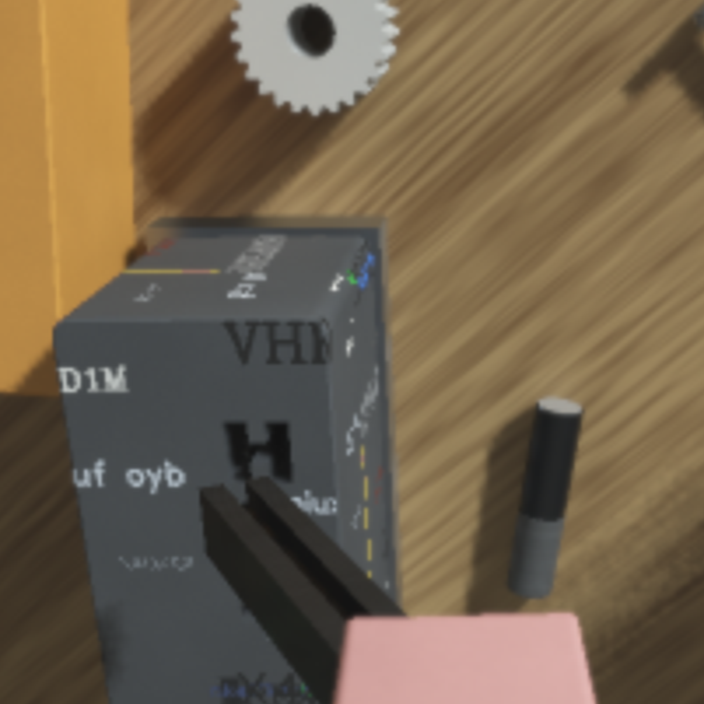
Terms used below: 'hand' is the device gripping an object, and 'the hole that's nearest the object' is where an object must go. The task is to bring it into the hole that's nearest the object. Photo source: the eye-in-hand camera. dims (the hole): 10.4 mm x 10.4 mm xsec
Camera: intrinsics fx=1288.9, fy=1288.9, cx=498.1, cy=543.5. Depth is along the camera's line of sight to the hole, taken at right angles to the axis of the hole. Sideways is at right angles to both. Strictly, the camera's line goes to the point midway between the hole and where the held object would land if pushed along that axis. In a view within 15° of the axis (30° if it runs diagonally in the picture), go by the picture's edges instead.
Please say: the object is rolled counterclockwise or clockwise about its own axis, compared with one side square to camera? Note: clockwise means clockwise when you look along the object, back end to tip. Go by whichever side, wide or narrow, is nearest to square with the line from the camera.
clockwise
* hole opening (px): (258, 453)
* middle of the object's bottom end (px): (237, 514)
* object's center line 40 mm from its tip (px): (341, 634)
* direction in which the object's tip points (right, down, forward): [-0.47, -0.37, 0.81]
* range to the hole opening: 20.9 cm
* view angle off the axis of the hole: 23 degrees
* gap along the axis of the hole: 25.0 mm
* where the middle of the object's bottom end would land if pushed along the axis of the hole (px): (268, 453)
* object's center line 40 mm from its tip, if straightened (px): (166, 654)
